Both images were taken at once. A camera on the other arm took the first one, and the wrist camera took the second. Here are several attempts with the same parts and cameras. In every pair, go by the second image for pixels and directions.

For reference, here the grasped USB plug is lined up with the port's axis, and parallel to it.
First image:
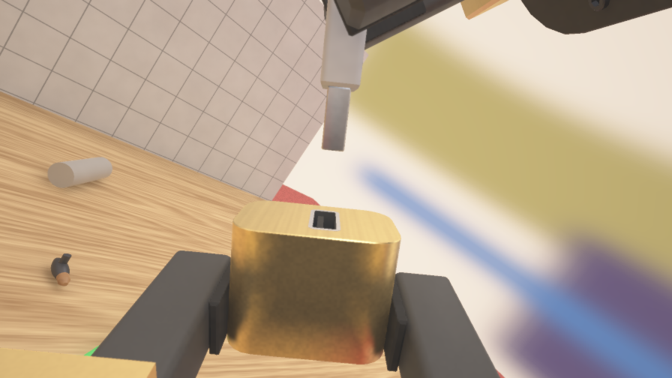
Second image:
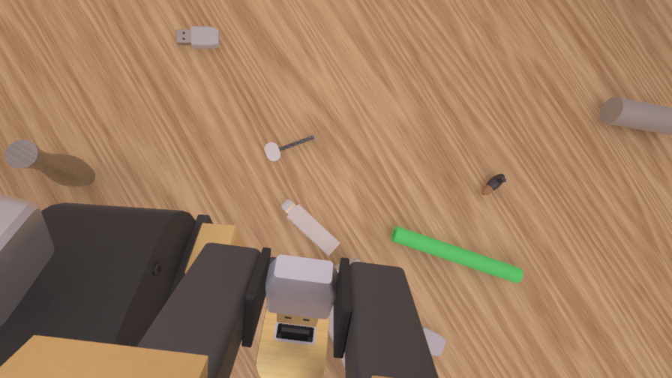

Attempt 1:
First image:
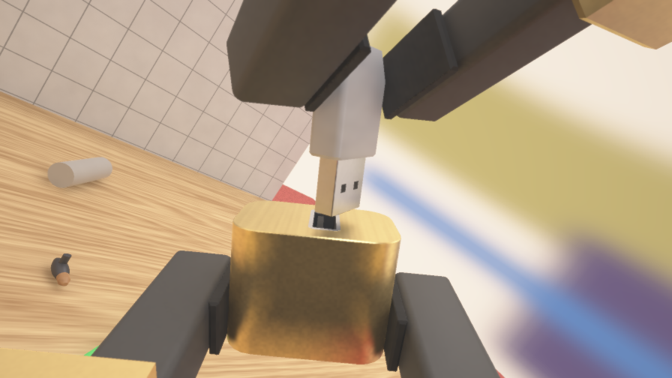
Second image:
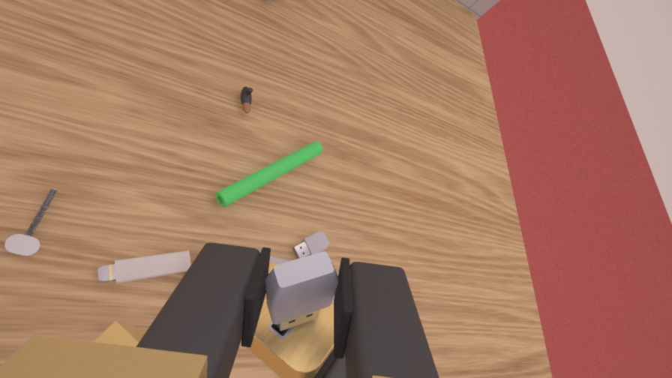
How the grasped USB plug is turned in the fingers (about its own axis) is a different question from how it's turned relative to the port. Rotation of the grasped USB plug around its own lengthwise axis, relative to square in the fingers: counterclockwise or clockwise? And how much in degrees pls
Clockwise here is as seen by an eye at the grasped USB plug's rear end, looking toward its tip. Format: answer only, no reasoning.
Counterclockwise, 26.0°

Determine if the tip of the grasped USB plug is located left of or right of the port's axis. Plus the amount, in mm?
Right, 2 mm

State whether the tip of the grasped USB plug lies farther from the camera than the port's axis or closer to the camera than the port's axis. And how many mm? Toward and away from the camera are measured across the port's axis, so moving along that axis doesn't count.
Closer, 1 mm

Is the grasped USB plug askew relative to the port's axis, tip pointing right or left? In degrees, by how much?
0.0°

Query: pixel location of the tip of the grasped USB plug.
(297, 317)
